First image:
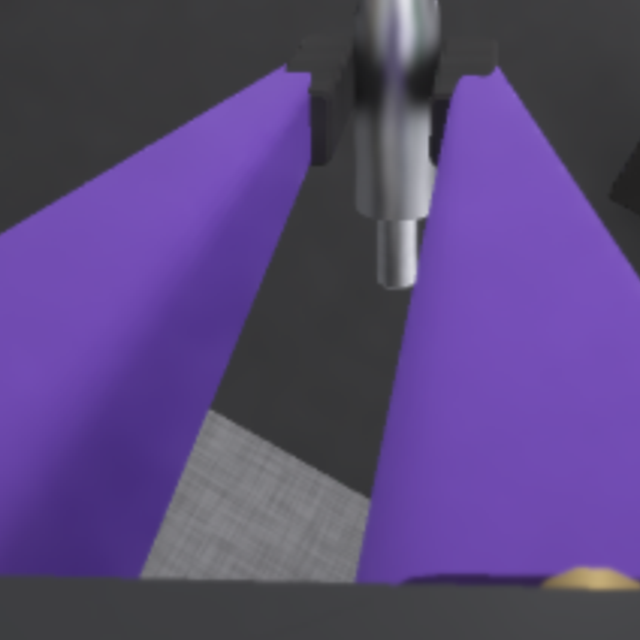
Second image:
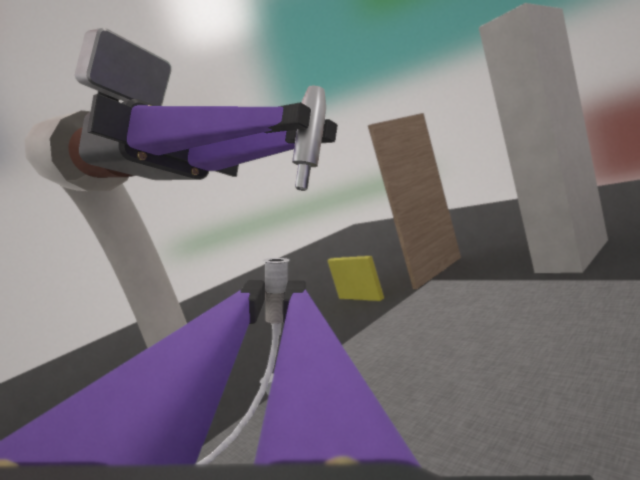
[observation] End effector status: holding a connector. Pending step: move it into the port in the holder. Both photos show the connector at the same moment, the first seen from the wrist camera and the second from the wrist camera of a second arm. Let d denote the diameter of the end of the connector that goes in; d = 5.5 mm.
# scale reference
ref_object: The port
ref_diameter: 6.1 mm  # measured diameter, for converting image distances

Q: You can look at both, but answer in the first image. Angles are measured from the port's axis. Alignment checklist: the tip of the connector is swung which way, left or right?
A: right

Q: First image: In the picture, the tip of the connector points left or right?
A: right

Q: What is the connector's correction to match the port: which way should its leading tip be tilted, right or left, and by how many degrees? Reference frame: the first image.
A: Left, 12 degrees

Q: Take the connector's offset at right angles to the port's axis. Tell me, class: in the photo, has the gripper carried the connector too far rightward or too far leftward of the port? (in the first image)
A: It has carried it too far leftward.

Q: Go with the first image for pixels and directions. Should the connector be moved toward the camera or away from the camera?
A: away from the camera

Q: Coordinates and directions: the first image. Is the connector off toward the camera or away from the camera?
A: toward the camera

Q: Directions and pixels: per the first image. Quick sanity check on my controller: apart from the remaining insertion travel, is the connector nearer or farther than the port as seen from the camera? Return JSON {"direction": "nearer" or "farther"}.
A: {"direction": "nearer"}
